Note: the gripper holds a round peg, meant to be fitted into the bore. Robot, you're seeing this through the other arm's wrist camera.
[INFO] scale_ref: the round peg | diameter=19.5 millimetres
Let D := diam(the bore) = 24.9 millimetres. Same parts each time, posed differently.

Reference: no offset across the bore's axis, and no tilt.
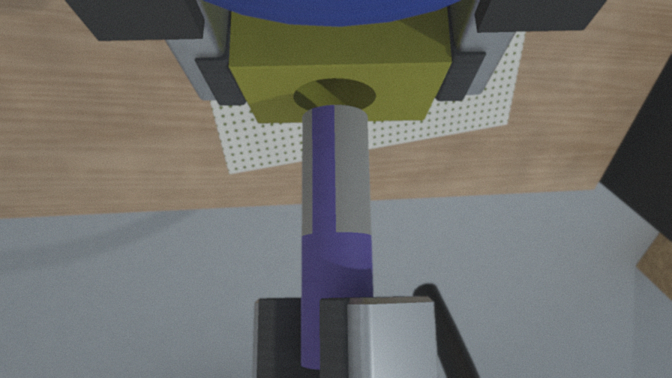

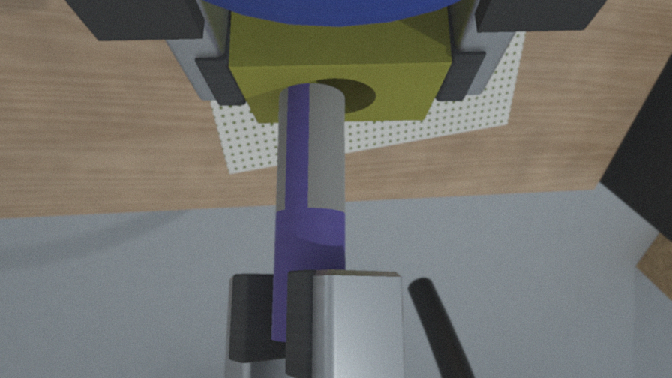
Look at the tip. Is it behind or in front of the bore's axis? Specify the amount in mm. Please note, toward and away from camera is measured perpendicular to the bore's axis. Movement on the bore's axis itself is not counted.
In front, 0.5 mm
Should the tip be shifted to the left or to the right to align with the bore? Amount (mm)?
Right, 6.8 mm
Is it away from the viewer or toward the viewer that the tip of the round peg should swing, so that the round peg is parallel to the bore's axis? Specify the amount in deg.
0°
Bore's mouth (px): (334, 97)

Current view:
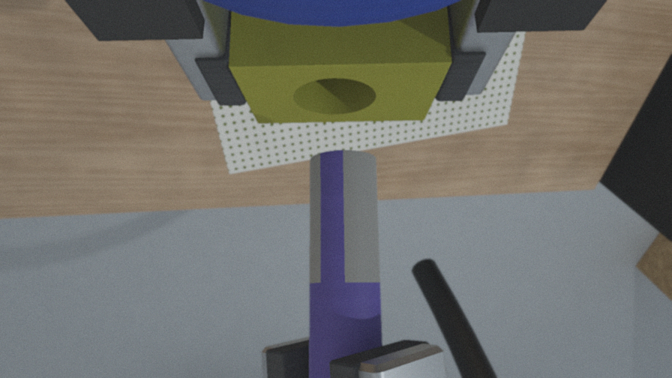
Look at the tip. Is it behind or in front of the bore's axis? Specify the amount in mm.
Behind, 1.5 mm
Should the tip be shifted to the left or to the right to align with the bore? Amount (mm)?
Left, 2.2 mm
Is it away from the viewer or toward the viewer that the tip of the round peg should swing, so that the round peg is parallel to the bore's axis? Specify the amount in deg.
0°
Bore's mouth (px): (334, 97)

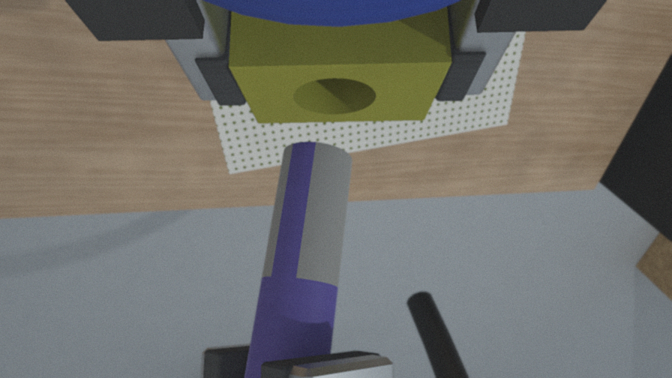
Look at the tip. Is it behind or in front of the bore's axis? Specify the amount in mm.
In front, 4.0 mm
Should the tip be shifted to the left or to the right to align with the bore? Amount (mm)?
Right, 5.0 mm
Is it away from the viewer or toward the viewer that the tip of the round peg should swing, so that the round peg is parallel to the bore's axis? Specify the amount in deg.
Toward, 6°
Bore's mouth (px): (334, 97)

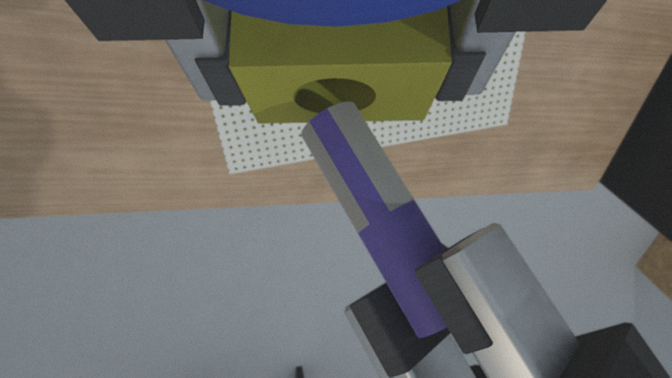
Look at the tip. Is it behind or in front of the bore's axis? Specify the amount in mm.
Behind, 6.4 mm
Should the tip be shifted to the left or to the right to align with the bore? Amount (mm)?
Right, 2.0 mm
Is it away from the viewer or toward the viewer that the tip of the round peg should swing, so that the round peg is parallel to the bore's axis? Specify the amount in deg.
Toward, 1°
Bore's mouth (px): (334, 97)
